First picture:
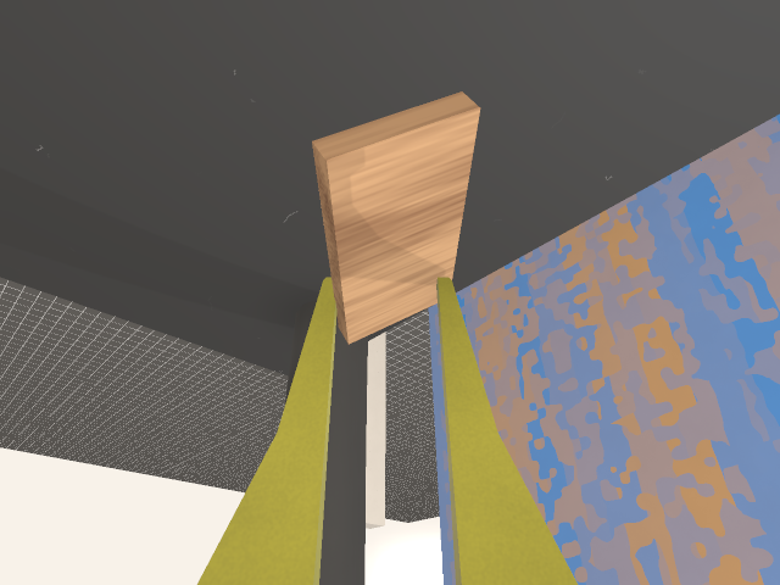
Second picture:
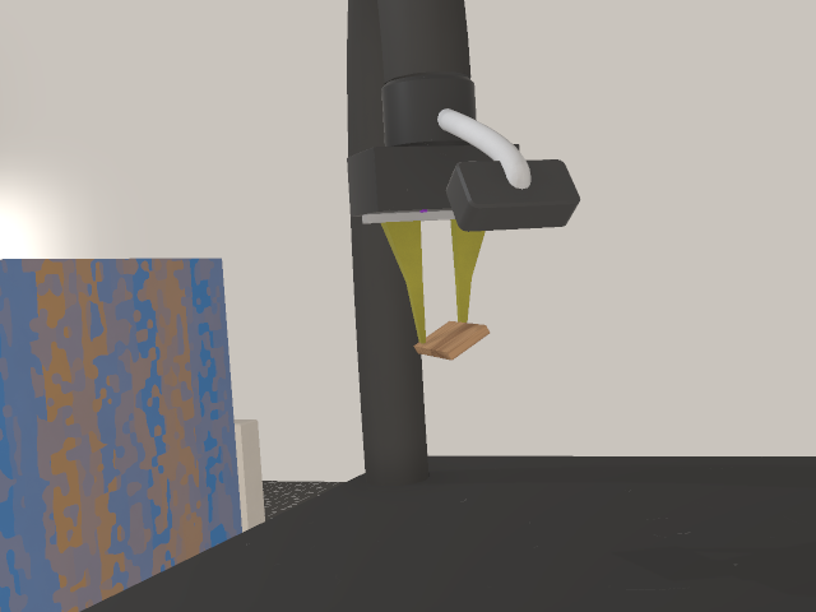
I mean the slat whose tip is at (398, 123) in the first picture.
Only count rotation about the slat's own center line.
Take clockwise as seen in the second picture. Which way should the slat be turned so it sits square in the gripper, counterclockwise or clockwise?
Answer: clockwise
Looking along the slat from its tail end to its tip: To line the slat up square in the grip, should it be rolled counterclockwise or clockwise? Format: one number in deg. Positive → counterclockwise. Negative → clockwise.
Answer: +29
